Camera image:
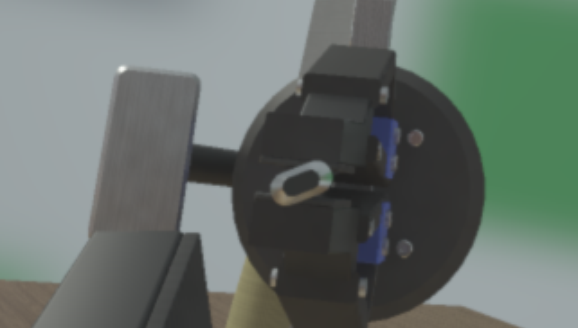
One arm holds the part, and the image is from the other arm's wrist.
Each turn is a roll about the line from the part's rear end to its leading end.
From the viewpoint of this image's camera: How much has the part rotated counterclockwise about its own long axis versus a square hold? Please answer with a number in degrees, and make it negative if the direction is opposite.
27
